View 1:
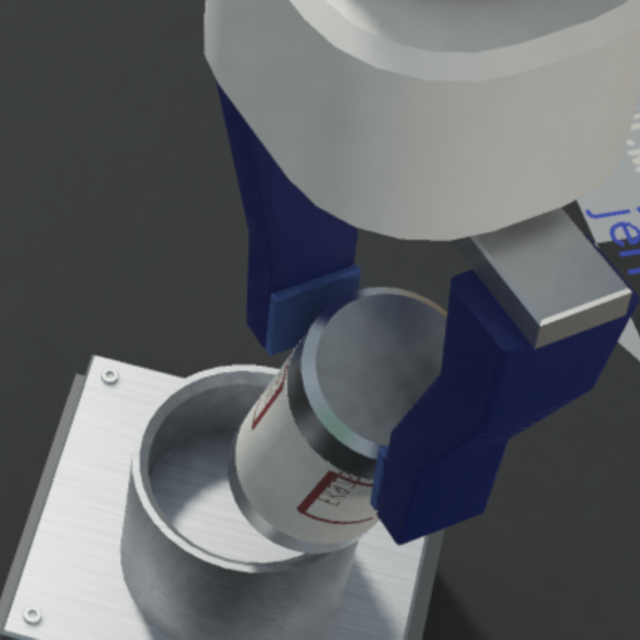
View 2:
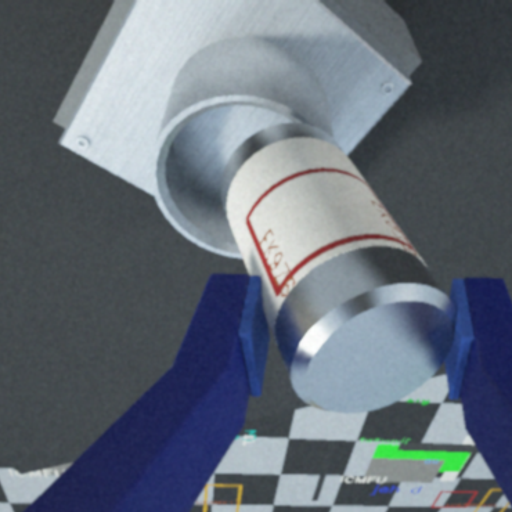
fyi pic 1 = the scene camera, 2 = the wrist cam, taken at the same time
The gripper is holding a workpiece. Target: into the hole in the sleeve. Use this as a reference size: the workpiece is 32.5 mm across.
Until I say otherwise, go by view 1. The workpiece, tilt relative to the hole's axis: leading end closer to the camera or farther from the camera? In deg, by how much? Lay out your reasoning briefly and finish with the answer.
Leading end at [305, 476]
50 mm back along its center line: [374, 394]
If it were straight, that would be at [341, 332]
The difference has a component of 47.3 px closer to the camera
At about 4.54 px/mm, that's 47.3 / 4.54 = 10.4 mm
Its rear end leans asin(10.4 / 50) = 12° that way, so its leading end points farther from the camera
So: Farther, 12°
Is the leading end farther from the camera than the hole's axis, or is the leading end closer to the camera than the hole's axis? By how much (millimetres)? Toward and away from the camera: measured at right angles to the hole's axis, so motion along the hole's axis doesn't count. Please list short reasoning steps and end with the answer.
View 1: leading end at [305, 476], hole at [252, 465]
View 2: leading end at [284, 181], hole at [247, 186]
Let g be the gap along the axis, d the offset away from view 1's camera, and s the offset to the right in view 1
s ≈ 10.7 mm
In view 1 it looks 0.1 mm out along the axis: 0.54 g + 0.84 d - 0.02 s = 0.1
In view 2 it looks -2.2 mm out along the axis: 0.53 g - 0.4 d - 0.74 s = -2.2
Solving: g = 7.5 mm, d = -4.4 mm
So: Closer, 4.4 mm
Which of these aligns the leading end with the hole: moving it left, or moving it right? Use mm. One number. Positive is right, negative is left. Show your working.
Leading end at [305, 476], hole at [252, 465]
Gap along the axis ≈ 7.5 mm
Pushed straight in, it lands at [300, 496]
Its miss has a component of 53.3 px right
Scale that way ≈ 5.0 px/mm
Offset = 53.3 / 5.0 = 10.7 mm
So: -10.7
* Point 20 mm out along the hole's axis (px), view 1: [264, 411]
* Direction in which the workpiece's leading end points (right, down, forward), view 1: [-0.15, 0.39, 0.91]
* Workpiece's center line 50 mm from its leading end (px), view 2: [355, 313]
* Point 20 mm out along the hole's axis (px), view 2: [244, 231]
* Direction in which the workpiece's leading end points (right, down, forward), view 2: [-0.36, -0.67, 0.65]
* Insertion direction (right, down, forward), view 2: [-0.10, -0.71, 0.69]
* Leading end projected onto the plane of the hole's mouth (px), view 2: [283, 166]
